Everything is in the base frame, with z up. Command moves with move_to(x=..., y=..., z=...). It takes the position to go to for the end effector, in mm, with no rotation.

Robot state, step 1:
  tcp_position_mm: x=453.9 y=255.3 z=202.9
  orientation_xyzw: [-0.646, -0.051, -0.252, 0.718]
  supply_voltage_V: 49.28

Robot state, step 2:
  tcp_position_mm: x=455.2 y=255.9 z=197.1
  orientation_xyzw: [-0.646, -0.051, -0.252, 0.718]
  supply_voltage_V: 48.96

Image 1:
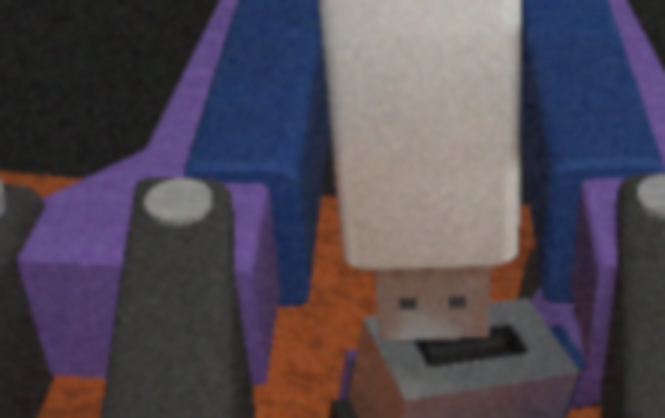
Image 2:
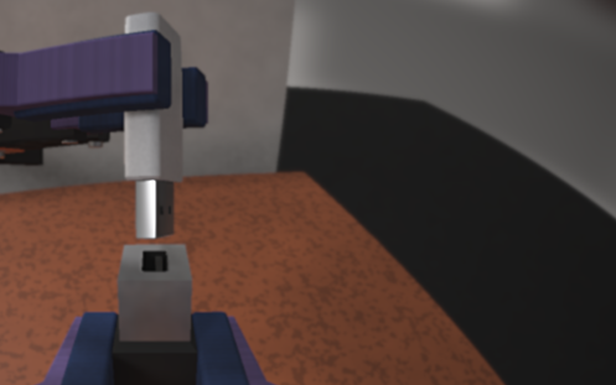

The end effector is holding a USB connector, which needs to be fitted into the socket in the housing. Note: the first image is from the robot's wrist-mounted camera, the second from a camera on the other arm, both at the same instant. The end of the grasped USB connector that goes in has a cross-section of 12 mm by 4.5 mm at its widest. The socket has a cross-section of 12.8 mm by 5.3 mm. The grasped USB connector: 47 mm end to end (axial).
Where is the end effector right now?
x=455.2 y=255.9 z=197.1

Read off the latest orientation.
[-0.646, -0.051, -0.252, 0.718]

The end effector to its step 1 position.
move_to(x=453.9, y=255.3, z=202.9)

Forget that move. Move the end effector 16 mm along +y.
move_to(x=455.2, y=271.9, z=197.1)
